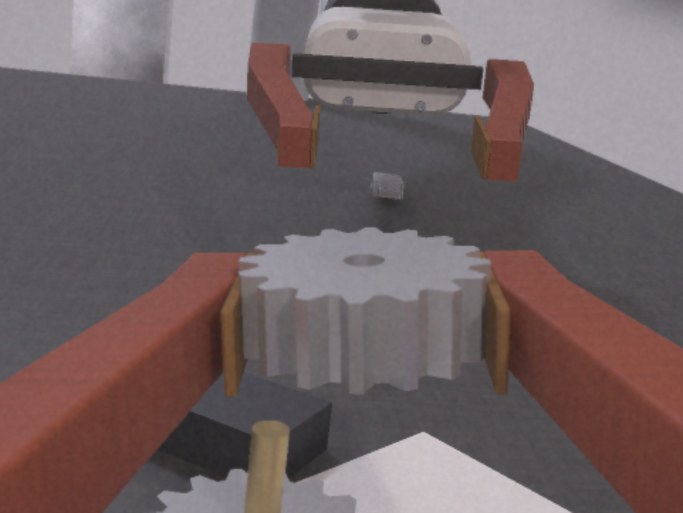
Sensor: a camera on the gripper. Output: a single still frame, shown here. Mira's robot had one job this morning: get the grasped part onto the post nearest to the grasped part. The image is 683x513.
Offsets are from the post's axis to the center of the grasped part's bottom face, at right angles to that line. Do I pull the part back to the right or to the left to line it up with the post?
left
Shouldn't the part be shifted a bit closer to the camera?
Yes
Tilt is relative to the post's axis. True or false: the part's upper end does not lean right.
true
